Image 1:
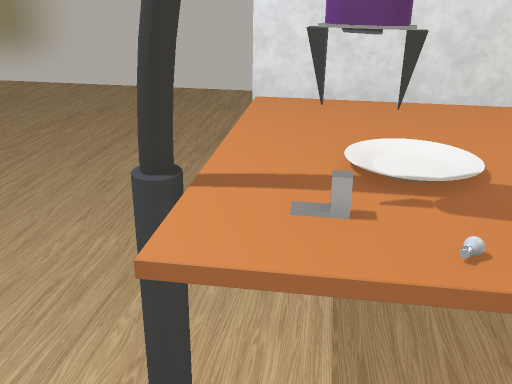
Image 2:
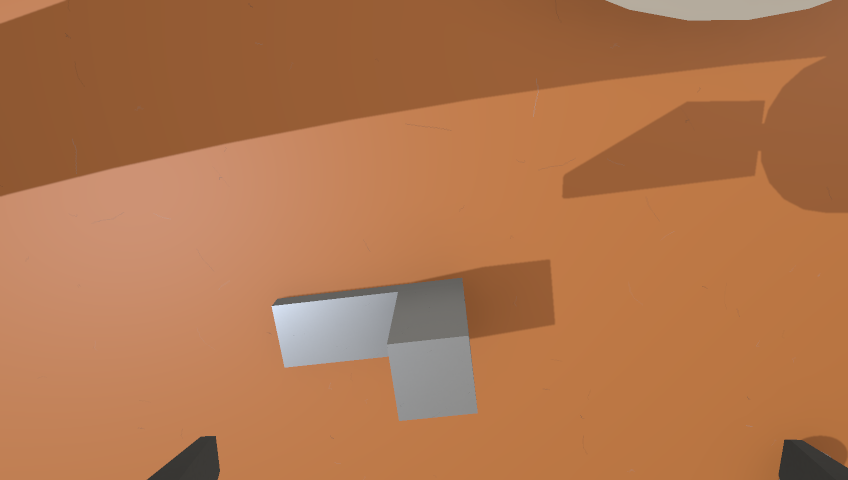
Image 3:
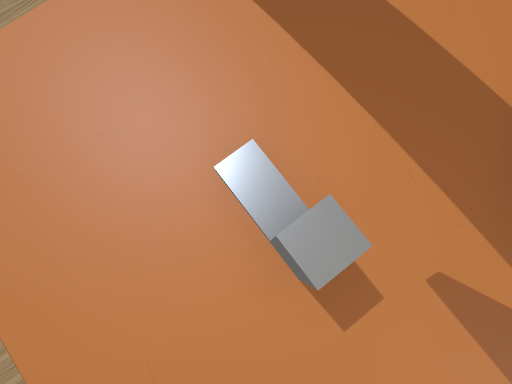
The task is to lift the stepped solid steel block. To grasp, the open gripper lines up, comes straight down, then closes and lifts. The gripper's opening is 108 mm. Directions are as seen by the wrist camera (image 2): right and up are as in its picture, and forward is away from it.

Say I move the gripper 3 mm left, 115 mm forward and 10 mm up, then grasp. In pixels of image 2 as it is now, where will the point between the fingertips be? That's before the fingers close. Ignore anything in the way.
(450, 319)

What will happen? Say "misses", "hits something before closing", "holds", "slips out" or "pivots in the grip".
holds
